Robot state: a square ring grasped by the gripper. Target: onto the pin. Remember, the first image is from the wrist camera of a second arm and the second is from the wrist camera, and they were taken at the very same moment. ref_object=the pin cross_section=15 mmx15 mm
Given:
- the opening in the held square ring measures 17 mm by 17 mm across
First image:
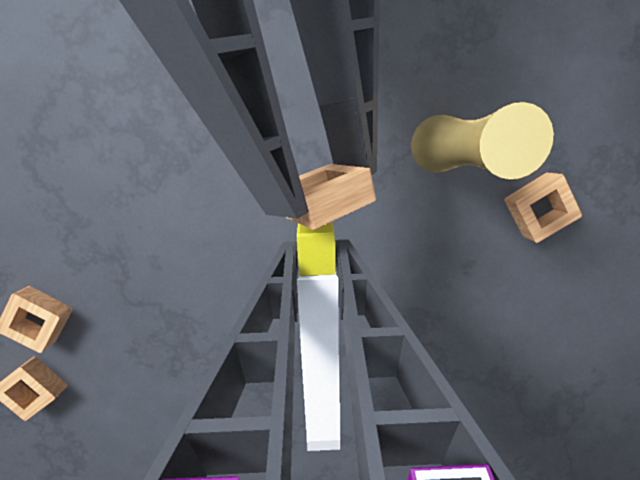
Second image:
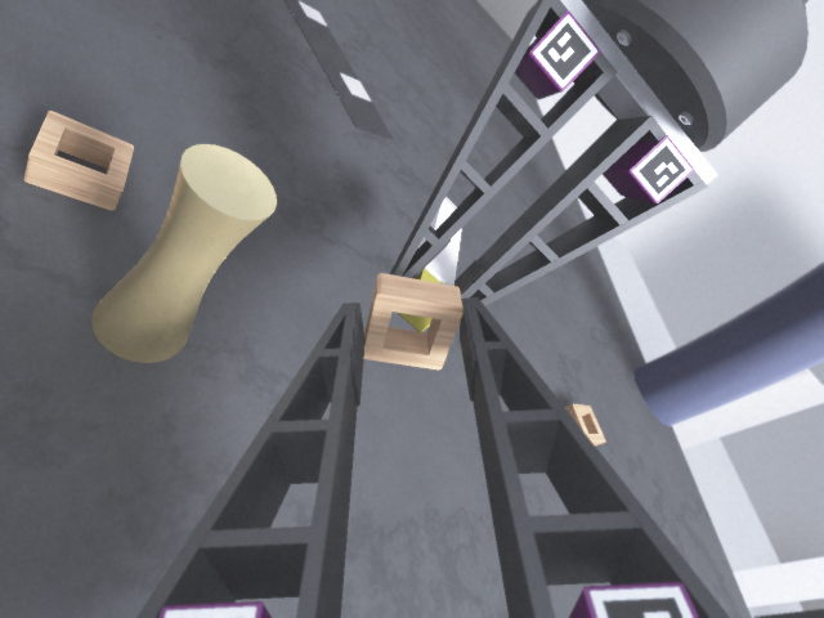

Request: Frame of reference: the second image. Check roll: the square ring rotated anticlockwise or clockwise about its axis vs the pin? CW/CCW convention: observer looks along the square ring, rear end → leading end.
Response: Anticlockwise
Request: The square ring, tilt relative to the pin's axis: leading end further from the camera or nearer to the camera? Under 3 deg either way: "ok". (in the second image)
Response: Nearer
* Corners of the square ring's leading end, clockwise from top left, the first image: [279, 215], [336, 190], [377, 200], [313, 230]
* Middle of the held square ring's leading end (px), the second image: [410, 312]
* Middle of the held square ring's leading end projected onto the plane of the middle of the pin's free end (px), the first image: [326, 228]
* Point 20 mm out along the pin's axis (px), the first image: [313, 179]
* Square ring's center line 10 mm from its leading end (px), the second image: [411, 329]
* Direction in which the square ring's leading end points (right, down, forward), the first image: [0.25, 0.88, 0.40]
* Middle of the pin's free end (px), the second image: [419, 311]
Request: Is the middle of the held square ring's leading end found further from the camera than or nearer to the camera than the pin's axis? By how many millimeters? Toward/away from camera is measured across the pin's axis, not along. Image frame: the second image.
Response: Nearer, 3.7 mm
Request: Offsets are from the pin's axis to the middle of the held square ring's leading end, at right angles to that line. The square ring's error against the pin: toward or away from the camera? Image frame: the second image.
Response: Toward
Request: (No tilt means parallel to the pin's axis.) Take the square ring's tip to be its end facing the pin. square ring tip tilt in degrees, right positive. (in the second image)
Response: -11
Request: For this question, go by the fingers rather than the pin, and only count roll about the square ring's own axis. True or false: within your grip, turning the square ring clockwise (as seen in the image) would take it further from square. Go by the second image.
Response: True
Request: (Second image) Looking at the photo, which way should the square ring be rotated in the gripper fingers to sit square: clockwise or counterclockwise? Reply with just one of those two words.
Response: counterclockwise
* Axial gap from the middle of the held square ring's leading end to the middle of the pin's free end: 8.6 mm
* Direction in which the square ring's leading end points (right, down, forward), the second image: [-0.03, -0.61, 0.79]
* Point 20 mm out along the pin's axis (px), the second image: [412, 339]
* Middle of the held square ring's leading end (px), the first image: [326, 208]
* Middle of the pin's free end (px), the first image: [315, 227]
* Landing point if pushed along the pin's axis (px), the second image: [413, 301]
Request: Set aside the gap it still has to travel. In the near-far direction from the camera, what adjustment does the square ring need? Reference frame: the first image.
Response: Move it farther from the camera.
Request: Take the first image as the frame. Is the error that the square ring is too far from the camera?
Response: No
